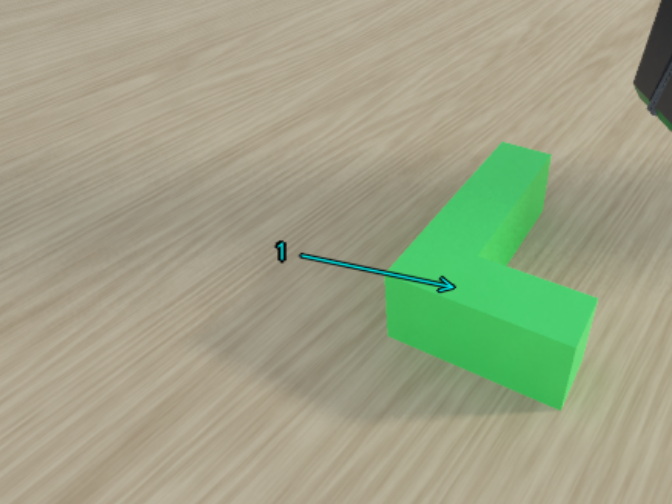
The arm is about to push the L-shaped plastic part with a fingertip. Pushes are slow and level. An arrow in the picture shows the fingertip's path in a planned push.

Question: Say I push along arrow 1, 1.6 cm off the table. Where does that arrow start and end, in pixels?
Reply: From (301, 255) to (452, 287)

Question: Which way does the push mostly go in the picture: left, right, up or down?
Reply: right

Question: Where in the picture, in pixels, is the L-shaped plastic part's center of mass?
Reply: (487, 261)

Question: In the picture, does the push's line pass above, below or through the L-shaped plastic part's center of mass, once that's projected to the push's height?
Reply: Below it

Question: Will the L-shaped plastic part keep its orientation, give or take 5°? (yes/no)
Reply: no
